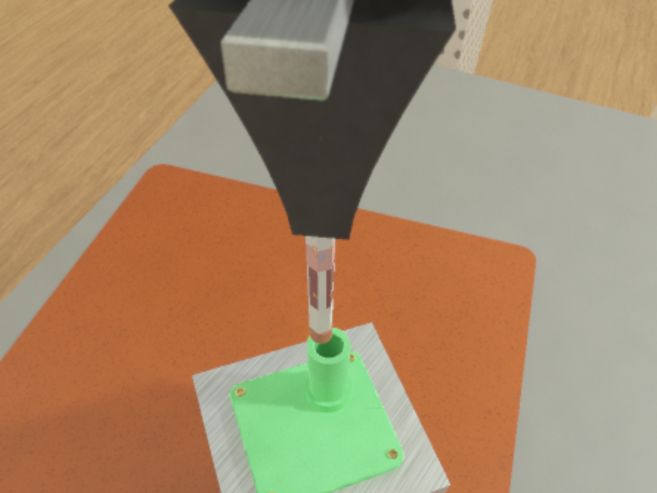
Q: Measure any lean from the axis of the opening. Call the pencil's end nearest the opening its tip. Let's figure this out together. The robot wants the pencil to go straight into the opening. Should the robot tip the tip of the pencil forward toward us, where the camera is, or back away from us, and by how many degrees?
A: Forward toward us, 5.0 degrees.
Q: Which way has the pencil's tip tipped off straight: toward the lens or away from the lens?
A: Away from the lens, by 5.0°.
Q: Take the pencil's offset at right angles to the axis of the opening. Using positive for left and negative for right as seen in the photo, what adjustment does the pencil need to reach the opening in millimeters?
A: -3.1 mm
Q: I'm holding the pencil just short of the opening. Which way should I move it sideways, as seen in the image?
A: Right.
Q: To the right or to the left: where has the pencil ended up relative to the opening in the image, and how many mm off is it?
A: To the left, 3.1 mm
